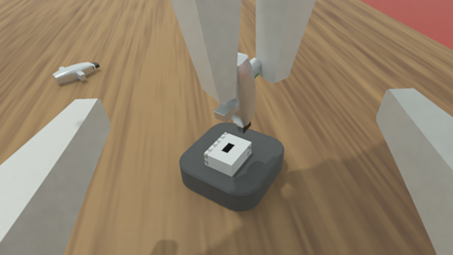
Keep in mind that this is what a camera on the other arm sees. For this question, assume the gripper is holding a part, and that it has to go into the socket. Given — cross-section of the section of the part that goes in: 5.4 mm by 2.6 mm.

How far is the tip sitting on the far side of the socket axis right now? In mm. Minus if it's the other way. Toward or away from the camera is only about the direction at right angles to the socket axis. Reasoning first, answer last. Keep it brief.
Tip at (244, 128), socket at (228, 147)
Gap along the axis ≈ 12.2 mm
Pushed straight in, it lands at (244, 151)
Its miss has a component of 4.1 px toward the camera
Scale that way ≈ 1.6 px/mm
Offset = 4.1 / 1.6 = 2.6 mm
=> -2.6

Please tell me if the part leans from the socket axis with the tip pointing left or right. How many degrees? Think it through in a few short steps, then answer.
Tip at (244, 128)
20 mm back along its center line: (239, 88)
If it were straight, that would be at (245, 83)
The difference has a component of 6.1 px left
At about 2.91 px/mm, that's 6.1 / 2.91 = 2.1 mm
Its back end leans asin(2.1 / 20) = 6° that way, so its tip points right
=> 6° right

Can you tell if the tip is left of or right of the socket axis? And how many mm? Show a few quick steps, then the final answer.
Tip at (244, 128), socket at (228, 147)
Gap along the axis ≈ 12.2 mm
Pushed straight in, it lands at (244, 151)
Its miss has a component of 16.3 px right
Scale that way ≈ 2.38 px/mm
Offset = 16.3 / 2.38 = 6.8 mm
=> 6.8 mm right

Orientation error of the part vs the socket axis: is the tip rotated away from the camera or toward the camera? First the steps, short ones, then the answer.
If it were straight, the part would be seen about 52° from end-on
It's seen about 44° from end-on
Its back end leans 52 - 44 = 8° toward the camera, so its tip points away from the camera
=> away

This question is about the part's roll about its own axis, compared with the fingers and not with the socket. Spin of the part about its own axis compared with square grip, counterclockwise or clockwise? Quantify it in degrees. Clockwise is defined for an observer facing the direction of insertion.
Hard to tell from this view: probably between 1° clockwise and 27° counterclockwise. I'd look again from closer, or from another side.
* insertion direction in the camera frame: [0.03, 0.78, 0.62]
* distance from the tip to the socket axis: 7.3 mm
